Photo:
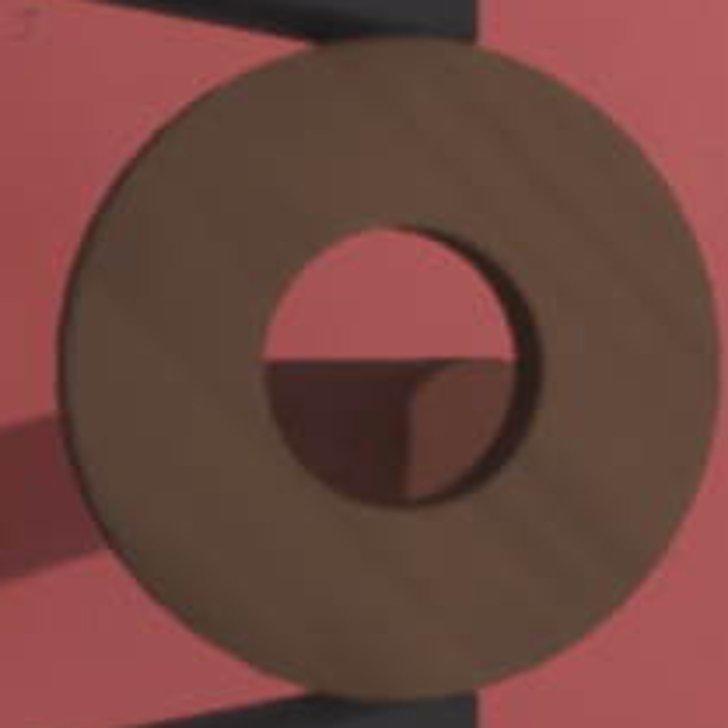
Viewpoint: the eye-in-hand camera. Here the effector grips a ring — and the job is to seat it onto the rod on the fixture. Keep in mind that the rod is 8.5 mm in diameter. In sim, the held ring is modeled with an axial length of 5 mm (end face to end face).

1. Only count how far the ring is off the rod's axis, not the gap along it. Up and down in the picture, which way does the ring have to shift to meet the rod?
Down
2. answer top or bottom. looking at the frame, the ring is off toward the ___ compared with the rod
top
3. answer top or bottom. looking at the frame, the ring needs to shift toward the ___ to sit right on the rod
bottom
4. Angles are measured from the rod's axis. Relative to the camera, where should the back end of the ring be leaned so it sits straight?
Away from the camera
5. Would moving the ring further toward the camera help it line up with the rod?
No
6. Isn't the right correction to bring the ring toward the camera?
No
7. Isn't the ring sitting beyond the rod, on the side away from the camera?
No
